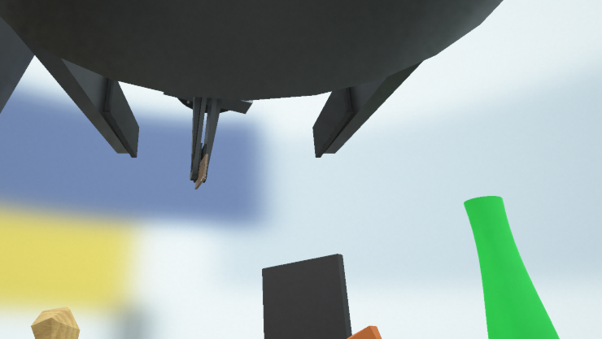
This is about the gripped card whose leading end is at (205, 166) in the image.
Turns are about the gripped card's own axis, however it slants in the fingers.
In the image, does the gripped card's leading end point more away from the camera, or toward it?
toward
